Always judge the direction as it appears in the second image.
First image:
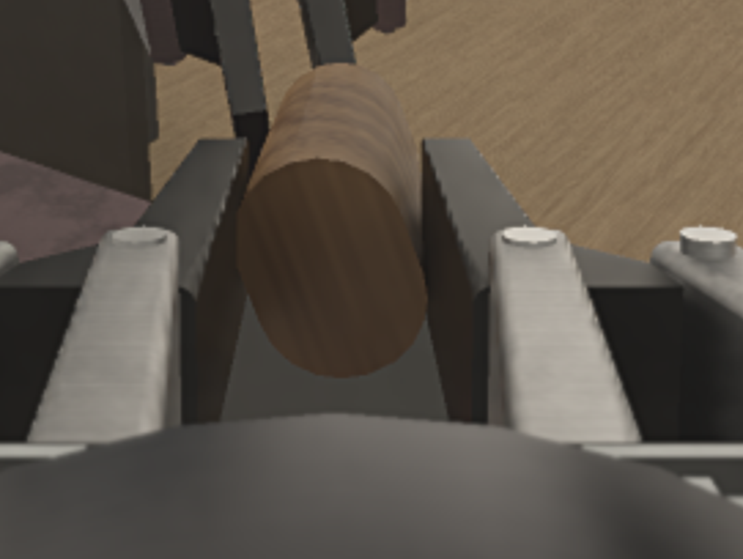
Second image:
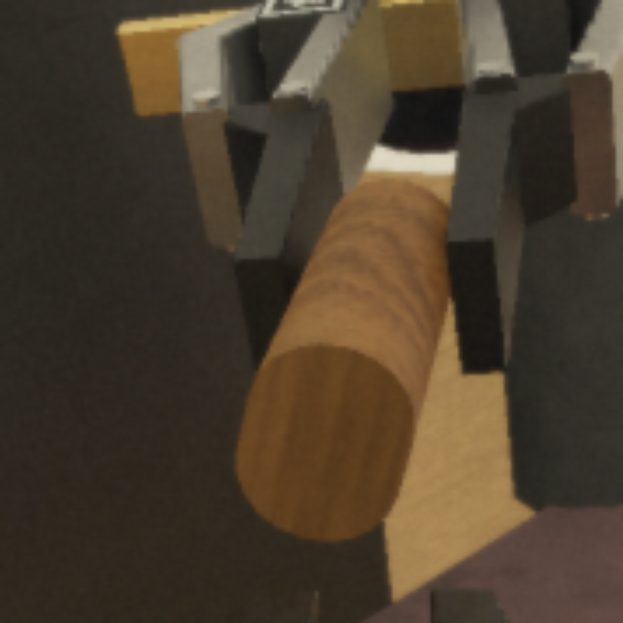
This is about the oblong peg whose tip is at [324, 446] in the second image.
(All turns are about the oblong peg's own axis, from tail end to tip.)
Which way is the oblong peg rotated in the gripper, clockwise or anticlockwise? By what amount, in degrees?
Clockwise, 20°

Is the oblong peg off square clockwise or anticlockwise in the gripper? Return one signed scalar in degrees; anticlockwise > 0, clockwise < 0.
-20
